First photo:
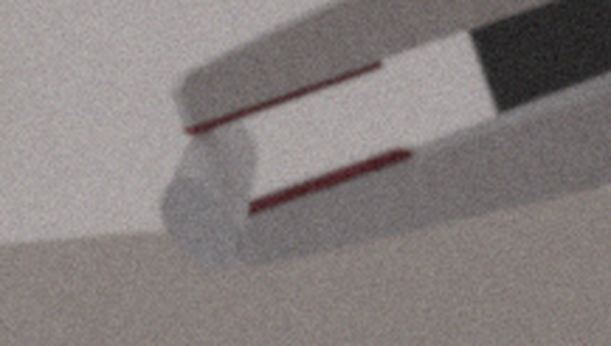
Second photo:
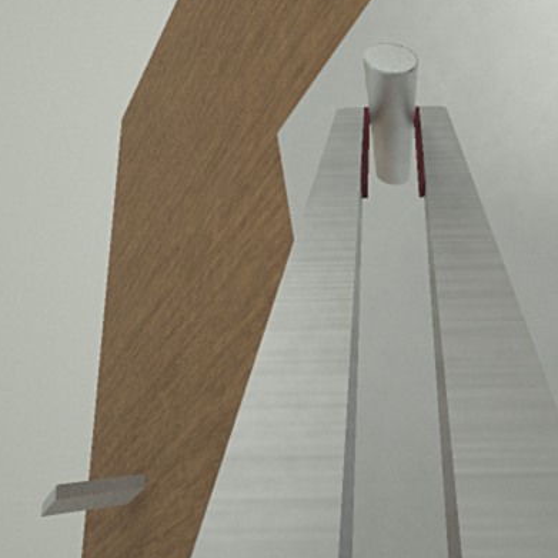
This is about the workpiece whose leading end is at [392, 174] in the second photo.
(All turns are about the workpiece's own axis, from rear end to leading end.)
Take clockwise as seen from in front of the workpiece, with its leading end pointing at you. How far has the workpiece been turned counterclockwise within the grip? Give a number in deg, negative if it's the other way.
+13
